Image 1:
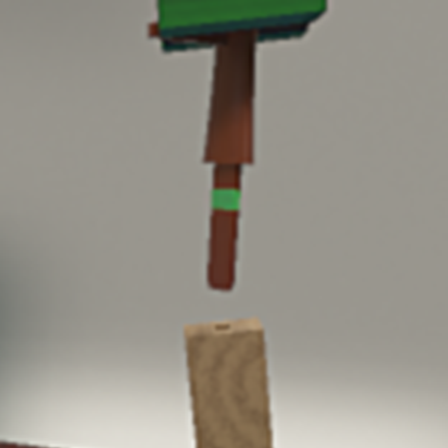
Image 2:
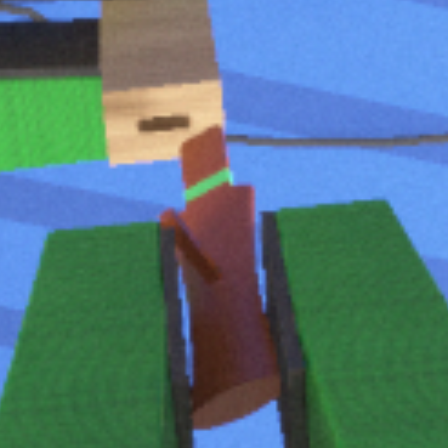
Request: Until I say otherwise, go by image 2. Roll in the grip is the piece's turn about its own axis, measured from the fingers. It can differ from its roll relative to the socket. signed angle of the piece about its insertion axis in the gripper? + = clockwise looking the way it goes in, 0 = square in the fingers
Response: -27°

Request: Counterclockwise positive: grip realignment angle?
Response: -27°

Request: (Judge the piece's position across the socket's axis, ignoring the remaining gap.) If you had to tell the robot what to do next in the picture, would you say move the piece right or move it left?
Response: I'd say move it left.

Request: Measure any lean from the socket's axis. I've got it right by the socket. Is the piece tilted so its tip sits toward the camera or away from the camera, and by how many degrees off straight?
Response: Tip toward the camera, 9°

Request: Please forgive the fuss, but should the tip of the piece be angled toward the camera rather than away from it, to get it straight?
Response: No

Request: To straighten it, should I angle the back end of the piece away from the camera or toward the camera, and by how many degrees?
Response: Toward the camera, 9 degrees

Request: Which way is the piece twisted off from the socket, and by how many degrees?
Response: Counterclockwise, 27°

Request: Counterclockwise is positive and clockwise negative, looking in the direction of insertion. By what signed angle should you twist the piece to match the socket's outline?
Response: -27°

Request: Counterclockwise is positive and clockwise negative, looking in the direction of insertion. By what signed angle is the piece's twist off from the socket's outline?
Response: +27°
